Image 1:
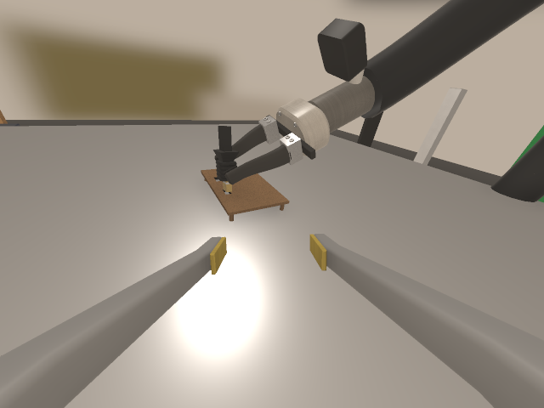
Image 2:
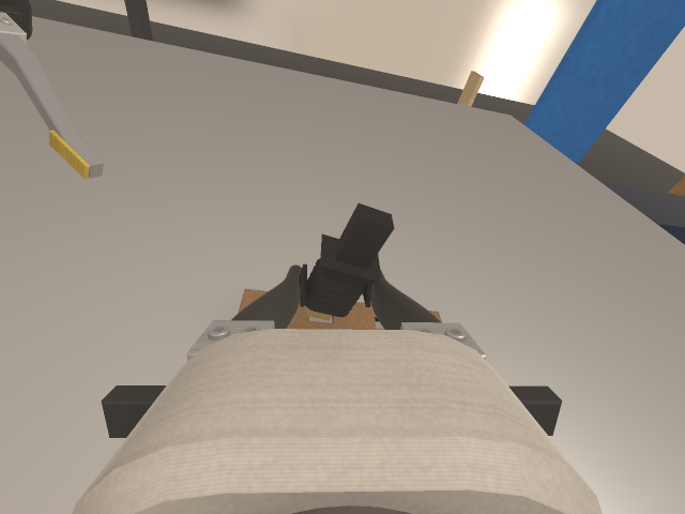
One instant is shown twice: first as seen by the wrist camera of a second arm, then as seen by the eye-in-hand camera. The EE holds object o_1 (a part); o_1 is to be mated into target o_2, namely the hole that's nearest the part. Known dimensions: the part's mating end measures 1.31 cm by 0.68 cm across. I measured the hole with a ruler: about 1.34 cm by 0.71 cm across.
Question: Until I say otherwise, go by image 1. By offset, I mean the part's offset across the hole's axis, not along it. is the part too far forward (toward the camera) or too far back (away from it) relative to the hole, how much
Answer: too far forward, 2 mm
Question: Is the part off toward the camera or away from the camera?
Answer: toward the camera
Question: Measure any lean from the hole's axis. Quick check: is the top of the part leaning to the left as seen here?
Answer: Yes.
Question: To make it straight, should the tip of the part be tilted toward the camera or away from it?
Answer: The tip should be tilted 10.4° away from the camera.
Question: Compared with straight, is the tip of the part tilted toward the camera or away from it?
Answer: The tip is tilted 10.4° toward the camera.
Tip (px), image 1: [227, 190]
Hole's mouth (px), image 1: [226, 191]
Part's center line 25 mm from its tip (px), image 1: [226, 169]
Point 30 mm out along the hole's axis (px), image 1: [226, 168]
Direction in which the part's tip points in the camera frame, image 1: [-0.03, 0.92, 0.38]
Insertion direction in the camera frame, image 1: [-0.10, 0.84, 0.53]
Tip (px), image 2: [317, 313]
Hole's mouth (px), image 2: [321, 316]
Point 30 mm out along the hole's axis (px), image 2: [331, 281]
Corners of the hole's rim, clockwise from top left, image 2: [310, 310], [333, 312], [333, 323], [309, 320]
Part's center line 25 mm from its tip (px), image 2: [334, 286]
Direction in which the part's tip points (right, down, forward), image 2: [-0.38, 0.66, 0.64]
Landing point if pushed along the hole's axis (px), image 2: [317, 316]
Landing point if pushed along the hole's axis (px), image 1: [227, 192]
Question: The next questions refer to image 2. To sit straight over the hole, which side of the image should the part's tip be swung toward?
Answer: Right
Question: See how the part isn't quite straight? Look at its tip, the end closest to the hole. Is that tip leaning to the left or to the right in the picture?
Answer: Left
